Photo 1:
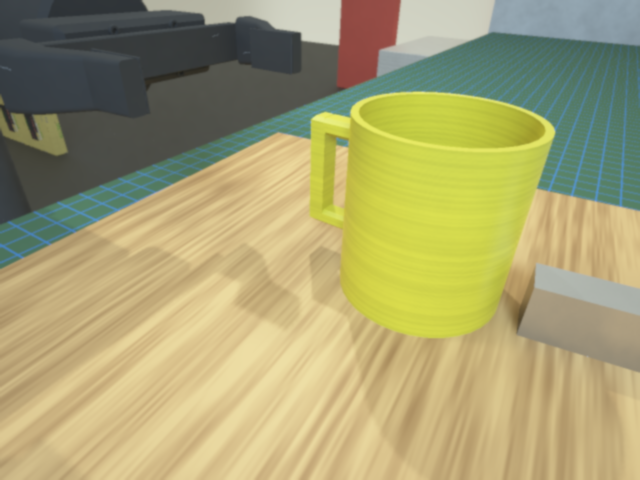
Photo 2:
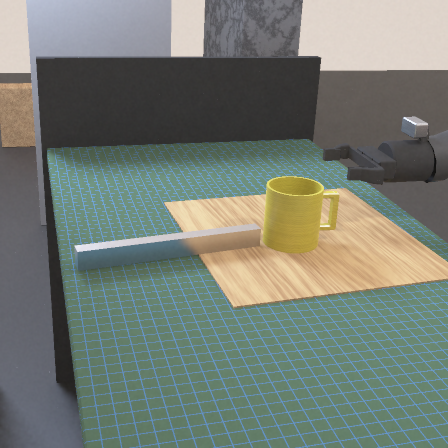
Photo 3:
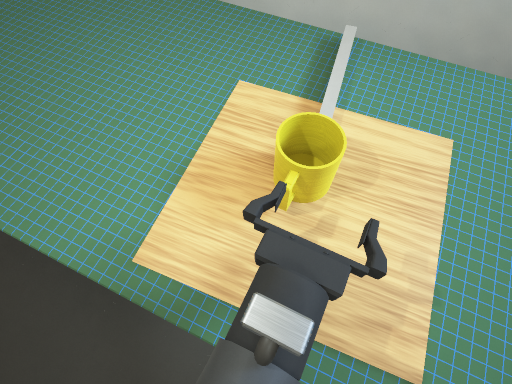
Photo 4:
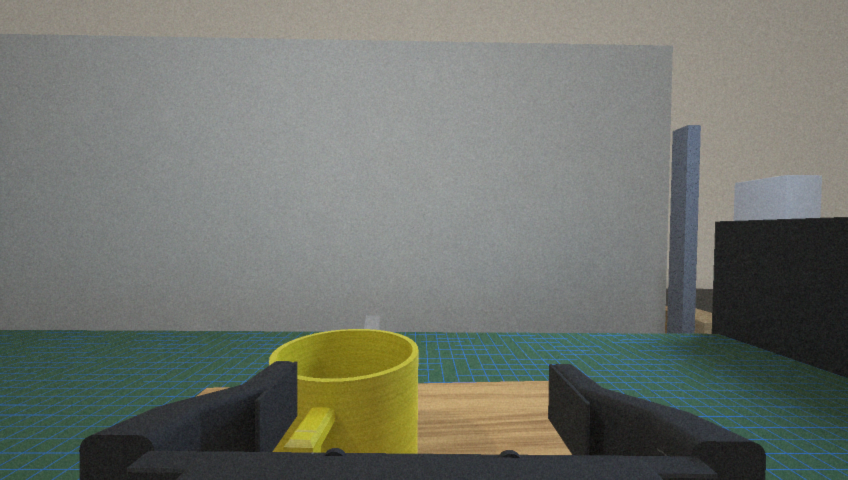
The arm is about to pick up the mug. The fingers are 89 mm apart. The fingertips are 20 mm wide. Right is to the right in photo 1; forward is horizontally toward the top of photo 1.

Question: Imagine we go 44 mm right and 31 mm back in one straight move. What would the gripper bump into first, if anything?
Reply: Nothing
